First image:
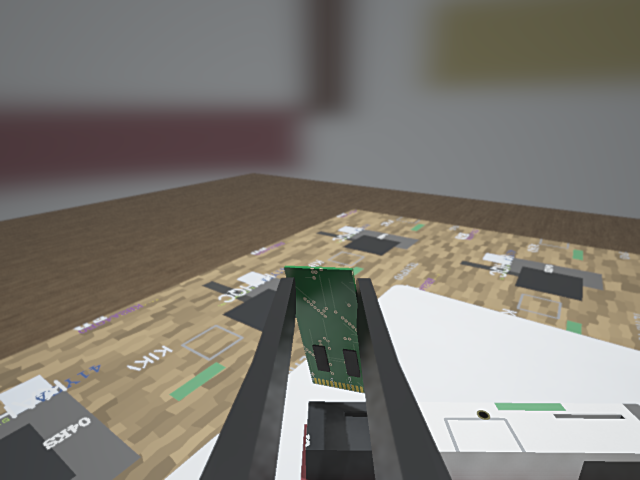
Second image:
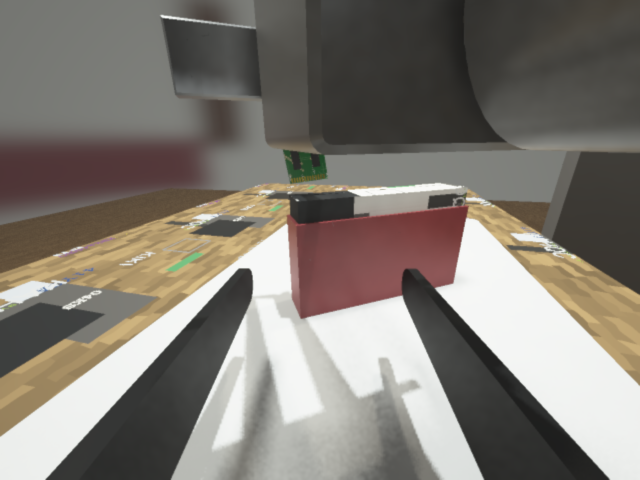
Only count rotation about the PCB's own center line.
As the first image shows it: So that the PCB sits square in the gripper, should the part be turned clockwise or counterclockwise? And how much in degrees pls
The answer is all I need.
23.4 degrees counterclockwise
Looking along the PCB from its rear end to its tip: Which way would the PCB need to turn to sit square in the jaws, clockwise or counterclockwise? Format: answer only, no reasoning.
counterclockwise
